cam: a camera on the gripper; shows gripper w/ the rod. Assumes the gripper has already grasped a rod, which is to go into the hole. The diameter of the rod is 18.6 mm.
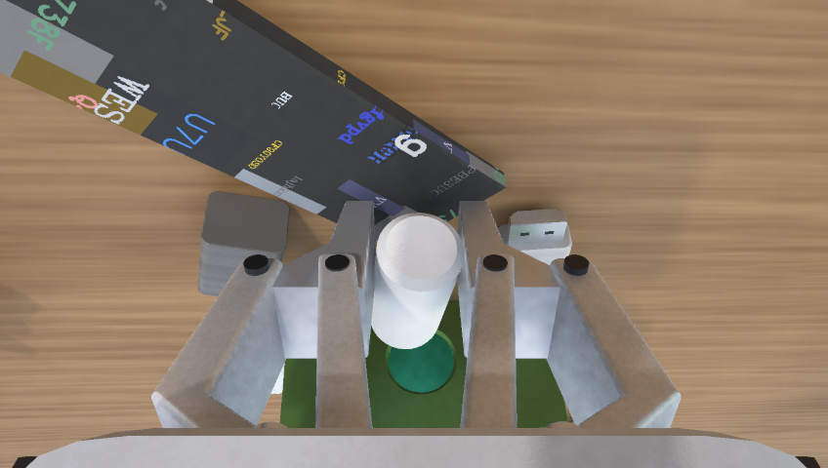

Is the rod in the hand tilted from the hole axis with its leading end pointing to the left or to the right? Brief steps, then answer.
Leading end at (404, 317)
30 mm back along its center line: (415, 270)
If it were straight, that would be at (401, 261)
The difference has a component of 13.9 px to the right
At about 4.45 px/mm, that's 13.9 / 4.45 = 3.1 mm
Its back end leans asin(3.1 / 30) = 6° that way, so its leading end points to the left
So: left
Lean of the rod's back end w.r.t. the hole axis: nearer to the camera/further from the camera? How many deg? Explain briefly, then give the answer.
If it were straight, the rod would be seen about 25° from end-on
It's seen about 21° from end-on
Its back end leans 25 - 21 = 4° nearer to the camera, so its leading end points further from the camera
So: nearer, 4 degrees
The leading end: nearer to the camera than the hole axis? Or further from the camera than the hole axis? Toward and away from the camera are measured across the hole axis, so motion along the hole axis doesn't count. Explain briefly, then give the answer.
Leading end at (404, 317), hole at (421, 358)
Gap along the axis ≈ 25.8 mm
Pushed straight in, it lands at (405, 353)
Its miss has a component of 5.9 px further from the camera
Scale that way ≈ 3.14 px/mm
Offset = 5.9 / 3.14 = 1.9 mm
So: further
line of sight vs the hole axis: 21 degrees
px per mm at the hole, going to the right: 3.3
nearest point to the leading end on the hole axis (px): (421, 323)
